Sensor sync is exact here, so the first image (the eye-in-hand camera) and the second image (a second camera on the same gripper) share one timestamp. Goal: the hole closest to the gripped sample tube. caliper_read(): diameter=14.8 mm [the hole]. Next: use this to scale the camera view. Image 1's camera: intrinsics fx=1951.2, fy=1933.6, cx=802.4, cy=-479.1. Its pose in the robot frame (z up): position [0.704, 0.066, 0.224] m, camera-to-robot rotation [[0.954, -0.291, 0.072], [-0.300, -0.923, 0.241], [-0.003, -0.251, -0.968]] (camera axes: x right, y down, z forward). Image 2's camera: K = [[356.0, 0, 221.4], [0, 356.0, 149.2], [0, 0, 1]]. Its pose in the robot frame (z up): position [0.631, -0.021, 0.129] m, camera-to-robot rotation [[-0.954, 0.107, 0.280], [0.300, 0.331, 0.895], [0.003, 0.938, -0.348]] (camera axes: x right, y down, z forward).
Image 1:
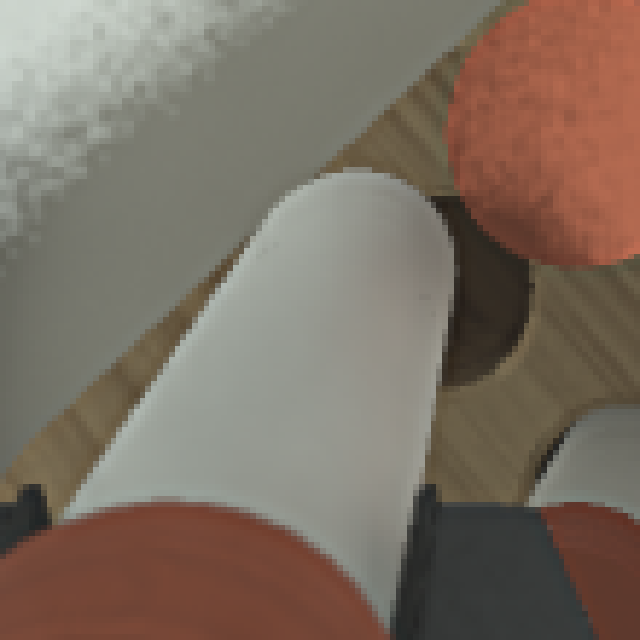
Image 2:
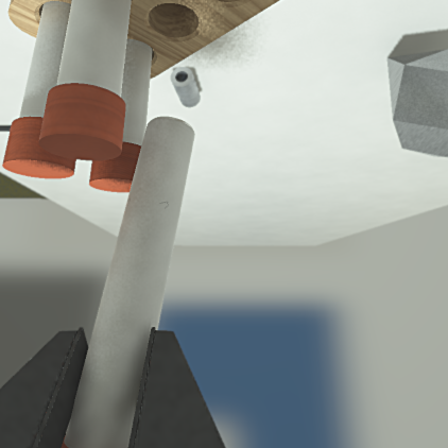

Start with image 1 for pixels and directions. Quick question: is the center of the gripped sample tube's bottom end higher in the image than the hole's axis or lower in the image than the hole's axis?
Higher
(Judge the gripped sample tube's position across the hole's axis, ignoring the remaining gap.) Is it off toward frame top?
Yes
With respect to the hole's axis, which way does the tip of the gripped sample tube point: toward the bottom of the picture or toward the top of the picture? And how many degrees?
5.3 degrees up
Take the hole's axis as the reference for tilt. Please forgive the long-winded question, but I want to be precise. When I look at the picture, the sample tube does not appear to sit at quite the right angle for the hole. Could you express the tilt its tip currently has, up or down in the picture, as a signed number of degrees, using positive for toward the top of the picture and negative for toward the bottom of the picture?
+5.3°
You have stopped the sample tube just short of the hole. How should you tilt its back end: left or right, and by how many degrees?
Left, 8.0°
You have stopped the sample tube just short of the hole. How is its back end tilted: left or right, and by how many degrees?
Right, 8.0°
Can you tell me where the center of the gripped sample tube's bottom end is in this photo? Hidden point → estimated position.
[352, 272]
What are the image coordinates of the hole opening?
[439, 293]
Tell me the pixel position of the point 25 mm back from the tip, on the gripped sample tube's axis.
[310, 377]
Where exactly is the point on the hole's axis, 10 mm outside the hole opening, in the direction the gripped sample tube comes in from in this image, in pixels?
[415, 311]
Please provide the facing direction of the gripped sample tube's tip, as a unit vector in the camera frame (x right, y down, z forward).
[-0.14, 0.16, 0.98]
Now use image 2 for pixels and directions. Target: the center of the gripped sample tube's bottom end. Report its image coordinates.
[171, 127]
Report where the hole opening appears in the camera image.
[173, 24]
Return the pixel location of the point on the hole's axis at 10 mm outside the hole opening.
[171, 52]
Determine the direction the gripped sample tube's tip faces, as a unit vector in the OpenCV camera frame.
[0.14, -0.89, 0.43]
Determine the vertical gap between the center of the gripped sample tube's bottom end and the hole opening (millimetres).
31
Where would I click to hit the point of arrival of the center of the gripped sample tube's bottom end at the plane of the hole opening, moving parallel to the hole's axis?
[176, 35]
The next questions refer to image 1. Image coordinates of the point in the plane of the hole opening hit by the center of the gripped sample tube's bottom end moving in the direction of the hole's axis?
[439, 225]
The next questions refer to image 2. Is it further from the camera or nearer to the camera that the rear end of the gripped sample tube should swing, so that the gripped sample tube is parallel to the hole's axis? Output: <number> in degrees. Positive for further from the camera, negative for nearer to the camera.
4.0
